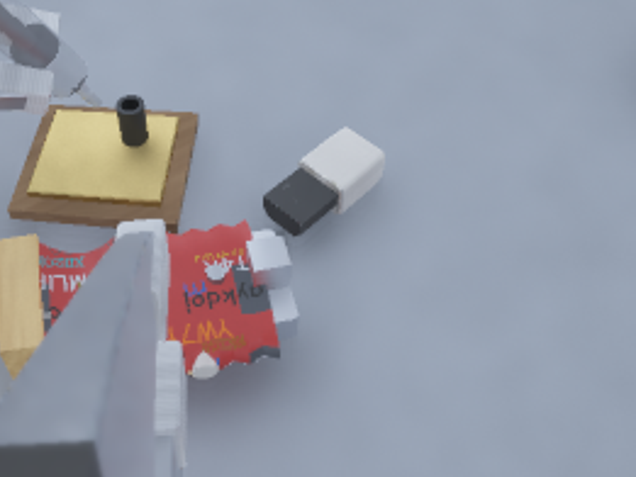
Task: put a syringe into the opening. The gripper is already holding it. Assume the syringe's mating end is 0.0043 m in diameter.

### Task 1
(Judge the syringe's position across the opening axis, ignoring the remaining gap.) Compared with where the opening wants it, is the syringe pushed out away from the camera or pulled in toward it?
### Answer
Pushed out
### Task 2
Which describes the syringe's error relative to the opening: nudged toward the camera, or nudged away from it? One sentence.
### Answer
It's nudged away from the camera.
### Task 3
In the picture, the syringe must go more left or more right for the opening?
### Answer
More right
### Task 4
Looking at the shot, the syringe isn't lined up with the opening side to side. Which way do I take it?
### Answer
Right
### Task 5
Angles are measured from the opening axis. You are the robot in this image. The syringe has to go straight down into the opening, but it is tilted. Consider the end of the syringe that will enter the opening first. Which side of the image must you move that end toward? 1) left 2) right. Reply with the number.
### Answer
1
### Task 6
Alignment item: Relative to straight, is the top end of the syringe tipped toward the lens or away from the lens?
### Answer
The top end is tipped 9° toward the lens.
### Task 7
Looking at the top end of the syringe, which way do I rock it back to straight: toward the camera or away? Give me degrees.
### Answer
Away from the camera, 9°
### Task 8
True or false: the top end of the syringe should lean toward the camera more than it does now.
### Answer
False
